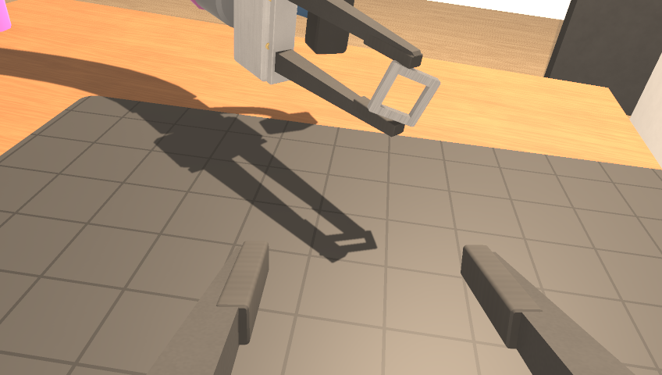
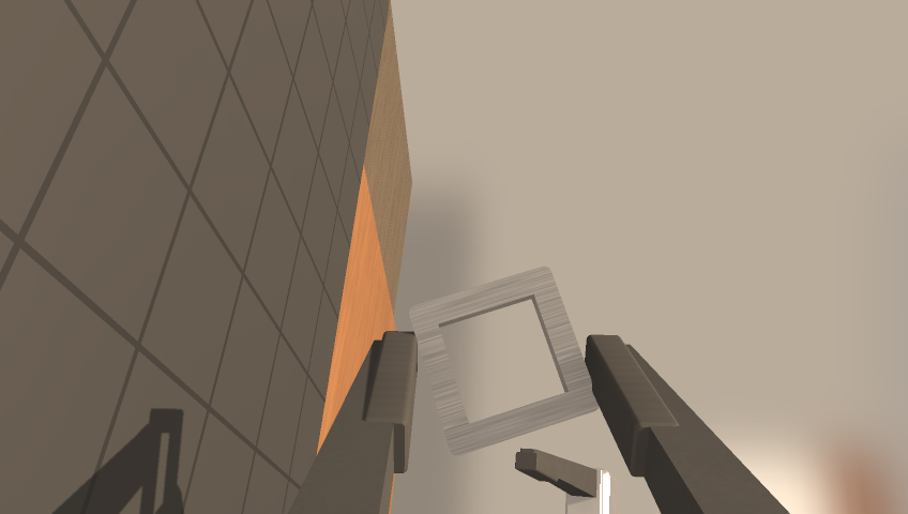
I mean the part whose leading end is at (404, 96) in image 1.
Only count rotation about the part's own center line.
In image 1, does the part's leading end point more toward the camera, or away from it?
Toward
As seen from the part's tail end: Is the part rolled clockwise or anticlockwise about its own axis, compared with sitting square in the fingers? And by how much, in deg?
18° anticlockwise
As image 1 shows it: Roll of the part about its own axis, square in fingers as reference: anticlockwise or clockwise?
Clockwise
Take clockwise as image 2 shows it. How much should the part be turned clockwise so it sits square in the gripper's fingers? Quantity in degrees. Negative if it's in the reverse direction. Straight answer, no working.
18
